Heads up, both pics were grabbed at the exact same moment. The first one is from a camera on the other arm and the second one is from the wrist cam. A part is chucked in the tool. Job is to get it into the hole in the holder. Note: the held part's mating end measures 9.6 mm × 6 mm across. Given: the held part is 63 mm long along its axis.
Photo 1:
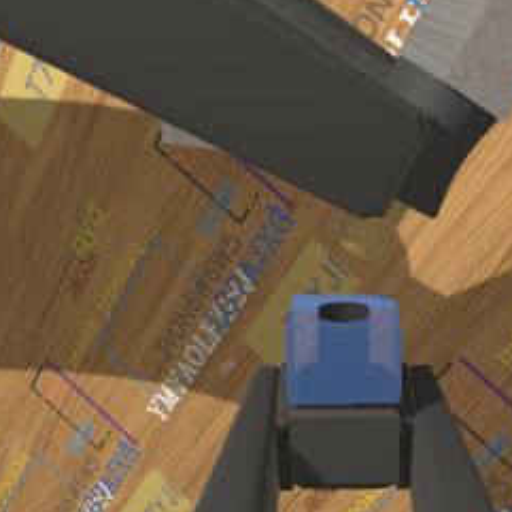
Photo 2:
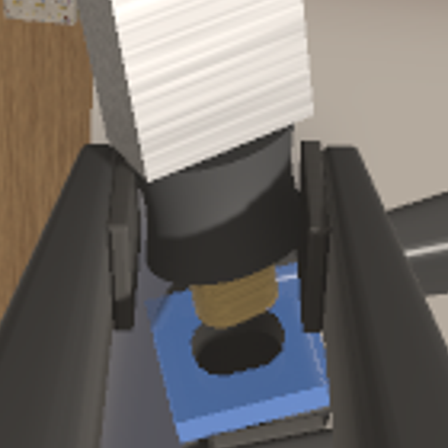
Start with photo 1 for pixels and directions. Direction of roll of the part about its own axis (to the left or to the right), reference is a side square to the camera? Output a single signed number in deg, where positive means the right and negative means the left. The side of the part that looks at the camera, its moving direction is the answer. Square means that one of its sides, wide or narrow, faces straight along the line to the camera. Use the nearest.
23

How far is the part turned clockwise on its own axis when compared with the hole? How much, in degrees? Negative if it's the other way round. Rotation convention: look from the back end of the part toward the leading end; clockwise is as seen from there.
-17

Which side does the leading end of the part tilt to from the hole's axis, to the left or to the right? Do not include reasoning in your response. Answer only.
Left

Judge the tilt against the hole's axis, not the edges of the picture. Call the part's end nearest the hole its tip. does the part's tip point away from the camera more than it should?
yes

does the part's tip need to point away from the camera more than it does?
no

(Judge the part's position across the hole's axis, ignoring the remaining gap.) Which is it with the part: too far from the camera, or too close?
Too close to the camera, 1 mm.

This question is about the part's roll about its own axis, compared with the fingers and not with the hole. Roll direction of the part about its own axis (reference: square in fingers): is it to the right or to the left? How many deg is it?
Right, 28°
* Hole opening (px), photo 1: [343, 311]
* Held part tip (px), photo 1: [353, 246]
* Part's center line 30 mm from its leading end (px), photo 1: [480, 32]
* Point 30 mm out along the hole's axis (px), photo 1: [342, 77]
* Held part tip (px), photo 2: [237, 304]
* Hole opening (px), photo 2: [237, 341]
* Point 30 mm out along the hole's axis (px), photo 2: [227, 246]
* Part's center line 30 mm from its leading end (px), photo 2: [199, 64]
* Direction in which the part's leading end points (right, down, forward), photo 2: [0.15, 0.80, 0.57]
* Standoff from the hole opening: 9 mm
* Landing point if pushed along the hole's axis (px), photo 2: [240, 329]
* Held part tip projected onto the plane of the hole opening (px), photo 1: [353, 312]

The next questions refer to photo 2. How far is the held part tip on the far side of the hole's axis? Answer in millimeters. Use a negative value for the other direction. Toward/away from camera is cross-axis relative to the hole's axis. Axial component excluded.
1

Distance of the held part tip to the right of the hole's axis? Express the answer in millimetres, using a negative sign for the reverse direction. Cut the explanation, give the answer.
0

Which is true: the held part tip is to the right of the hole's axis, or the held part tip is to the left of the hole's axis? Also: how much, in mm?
0 mm

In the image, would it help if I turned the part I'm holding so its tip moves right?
No
